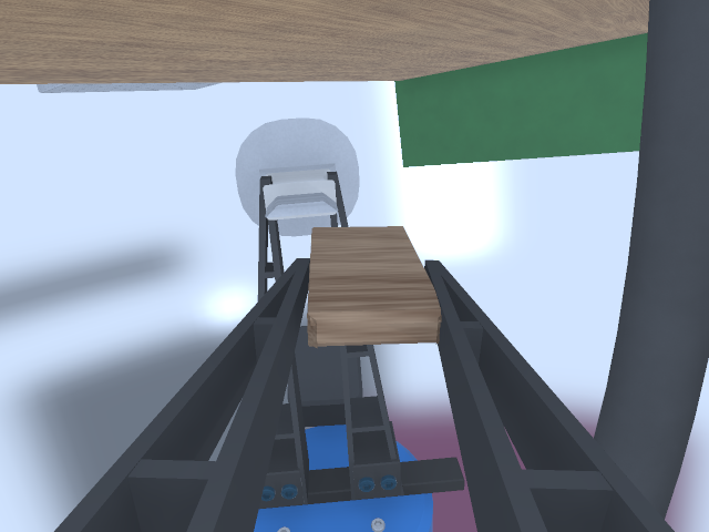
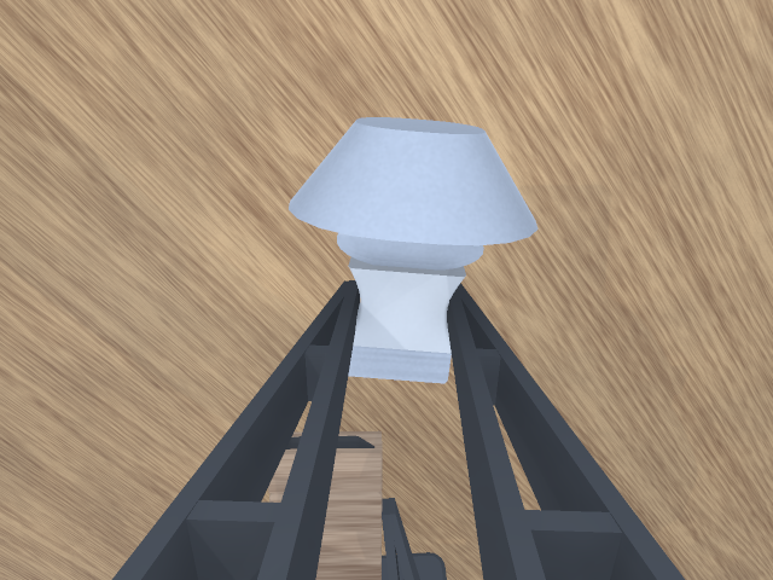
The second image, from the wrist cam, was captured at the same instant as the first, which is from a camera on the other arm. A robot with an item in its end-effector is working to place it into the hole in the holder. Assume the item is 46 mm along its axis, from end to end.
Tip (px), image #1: (301, 209)
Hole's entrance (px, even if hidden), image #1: (358, 239)
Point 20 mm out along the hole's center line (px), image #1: (352, 214)
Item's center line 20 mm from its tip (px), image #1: (299, 190)
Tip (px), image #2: (396, 375)
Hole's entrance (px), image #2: (324, 442)
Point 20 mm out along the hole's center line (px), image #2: (320, 353)
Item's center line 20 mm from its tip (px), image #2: (405, 279)
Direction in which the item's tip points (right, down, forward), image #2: [-0.07, 0.91, 0.40]
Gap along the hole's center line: 12.6 mm
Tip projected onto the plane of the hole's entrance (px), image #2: (395, 428)
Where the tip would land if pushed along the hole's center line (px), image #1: (299, 224)
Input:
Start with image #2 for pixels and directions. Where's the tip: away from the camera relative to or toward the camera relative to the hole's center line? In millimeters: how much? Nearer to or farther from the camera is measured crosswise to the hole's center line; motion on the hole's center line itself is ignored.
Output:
3.6 mm away
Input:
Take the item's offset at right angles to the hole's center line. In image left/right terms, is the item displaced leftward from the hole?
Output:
No
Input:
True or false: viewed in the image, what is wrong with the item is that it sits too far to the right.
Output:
True
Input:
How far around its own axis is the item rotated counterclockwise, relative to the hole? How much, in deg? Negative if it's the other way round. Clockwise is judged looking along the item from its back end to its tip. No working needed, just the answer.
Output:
-3
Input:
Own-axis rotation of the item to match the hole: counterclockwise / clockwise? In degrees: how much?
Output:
3 degrees counterclockwise
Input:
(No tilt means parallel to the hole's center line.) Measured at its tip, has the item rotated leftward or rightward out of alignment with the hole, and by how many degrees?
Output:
Leftward, 4°
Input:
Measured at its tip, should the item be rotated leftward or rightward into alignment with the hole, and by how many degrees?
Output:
Rightward, 4°
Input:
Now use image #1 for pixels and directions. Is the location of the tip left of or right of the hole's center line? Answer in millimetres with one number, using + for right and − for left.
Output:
-13.9
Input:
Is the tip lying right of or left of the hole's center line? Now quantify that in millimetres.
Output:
13.9 mm left
